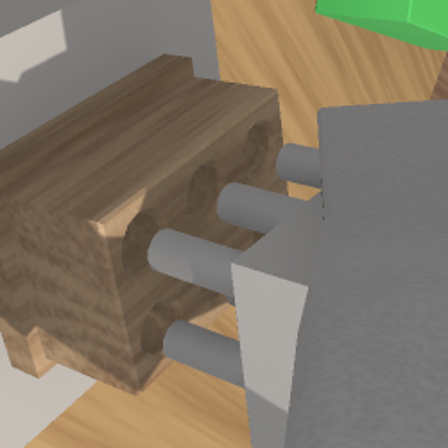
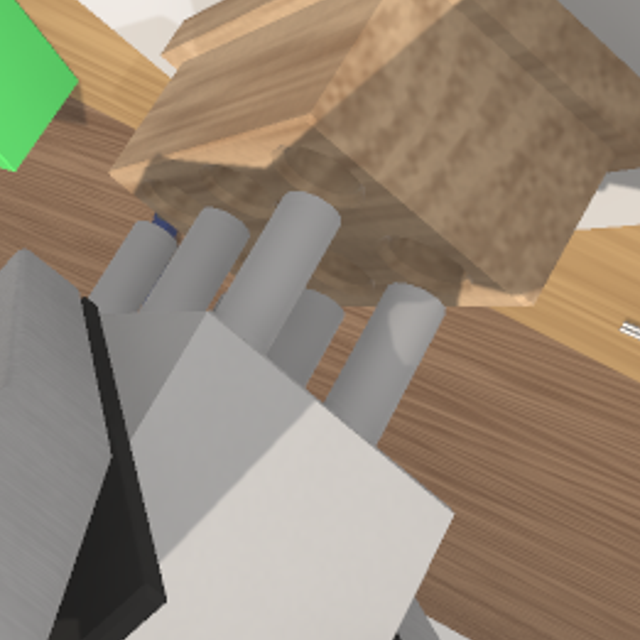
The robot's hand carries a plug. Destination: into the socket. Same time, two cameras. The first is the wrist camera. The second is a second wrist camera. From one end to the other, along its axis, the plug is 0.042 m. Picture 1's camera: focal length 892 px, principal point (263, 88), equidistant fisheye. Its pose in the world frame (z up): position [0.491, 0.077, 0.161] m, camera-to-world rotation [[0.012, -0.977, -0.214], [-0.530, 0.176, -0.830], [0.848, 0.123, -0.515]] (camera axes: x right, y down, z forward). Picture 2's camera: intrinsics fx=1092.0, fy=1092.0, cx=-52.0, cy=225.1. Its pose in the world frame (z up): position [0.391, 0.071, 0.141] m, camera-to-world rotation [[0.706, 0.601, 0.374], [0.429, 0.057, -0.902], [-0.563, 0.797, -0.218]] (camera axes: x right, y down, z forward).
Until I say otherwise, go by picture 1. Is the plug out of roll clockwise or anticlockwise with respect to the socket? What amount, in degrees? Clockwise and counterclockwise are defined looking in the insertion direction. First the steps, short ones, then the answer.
Across its leading end, its midline runs from (228, 189) to (239, 298)
Matched to the socket, that would run from (226, 190) to (241, 297)
So it's rolled about 2° clockwise
Answer: 2° clockwise

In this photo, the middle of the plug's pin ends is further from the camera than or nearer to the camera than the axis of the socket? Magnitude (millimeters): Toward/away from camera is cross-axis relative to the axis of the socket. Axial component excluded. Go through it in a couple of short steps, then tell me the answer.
Picture 1: leading end at (234, 246), socket at (213, 235)
Picture 2: leading end at (273, 264), socket at (286, 231)
Let g be the gap along the axis, d the offset away from picture 1's camera, and s the offset downward in picture 1
s ≈ 0.6 mm
In picture 1 it looks 2.7 mm out along the axis: 0.85 g + 0.53 d = 2.7
In picture 2 it looks 0.5 mm across the axis (right is positive): -0.9 d - 0.44 s = 0.5
Solving: g = 3.7 mm, d = -0.8 mm
Answer: 0.8 mm nearer

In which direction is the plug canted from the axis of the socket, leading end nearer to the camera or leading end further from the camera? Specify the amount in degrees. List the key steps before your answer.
If it were straight, the plug would be seen about 59° from end-on
It's seen about 57° from end-on
Its tail end leans 59 - 57 = 2° nearer to the camera, so its leading end points further from the camera
Answer: 2° further

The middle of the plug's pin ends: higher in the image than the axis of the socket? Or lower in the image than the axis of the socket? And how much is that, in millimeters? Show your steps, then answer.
Leading end at (234, 246), socket at (213, 235)
Gap along the axis ≈ 3.7 mm
Pushed straight in, it lands at (208, 239)
Its miss has a component of 5.0 px toward the bottom of the picture
Scale that way ≈ 8.19 px/mm
Offset = 5.0 / 8.19 = 0.6 mm
Answer: 0.6 mm lower
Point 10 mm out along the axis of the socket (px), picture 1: (284, 253)
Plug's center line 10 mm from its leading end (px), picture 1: (305, 267)
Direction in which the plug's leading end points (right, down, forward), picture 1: [-0.82, -0.15, 0.56]
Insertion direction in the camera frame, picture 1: [-0.85, -0.12, 0.52]
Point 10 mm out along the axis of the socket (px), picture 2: (231, 320)
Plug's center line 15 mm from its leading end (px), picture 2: (191, 403)
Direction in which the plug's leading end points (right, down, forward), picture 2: [0.55, -0.79, 0.27]
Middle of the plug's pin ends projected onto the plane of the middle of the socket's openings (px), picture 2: (293, 231)

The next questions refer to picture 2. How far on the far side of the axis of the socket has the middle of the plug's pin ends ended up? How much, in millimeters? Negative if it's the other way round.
-0.9

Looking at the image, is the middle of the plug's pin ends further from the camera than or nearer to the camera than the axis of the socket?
Nearer
